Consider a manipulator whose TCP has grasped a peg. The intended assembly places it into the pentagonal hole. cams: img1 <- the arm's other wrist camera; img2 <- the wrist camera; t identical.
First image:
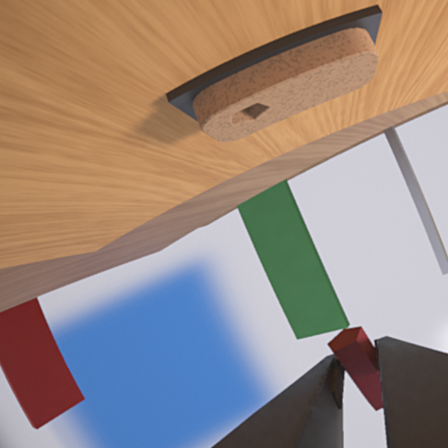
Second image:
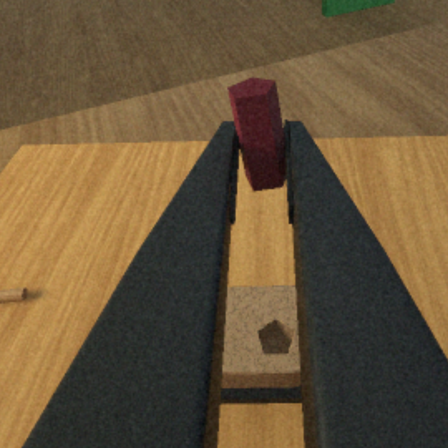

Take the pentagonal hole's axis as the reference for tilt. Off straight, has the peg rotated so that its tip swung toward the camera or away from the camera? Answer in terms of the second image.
Toward the camera
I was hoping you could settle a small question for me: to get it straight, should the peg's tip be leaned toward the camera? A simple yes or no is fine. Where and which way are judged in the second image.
No
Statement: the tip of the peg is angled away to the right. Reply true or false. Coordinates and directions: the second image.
true
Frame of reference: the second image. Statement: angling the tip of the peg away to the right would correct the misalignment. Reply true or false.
false
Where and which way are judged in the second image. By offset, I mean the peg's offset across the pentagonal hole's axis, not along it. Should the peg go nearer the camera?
No
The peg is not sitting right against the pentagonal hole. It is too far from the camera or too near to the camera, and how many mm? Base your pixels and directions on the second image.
Too near to the camera, by 1.1 mm.
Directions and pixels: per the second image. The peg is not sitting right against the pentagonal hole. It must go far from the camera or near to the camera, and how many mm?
Far from the camera, by 1.1 mm.
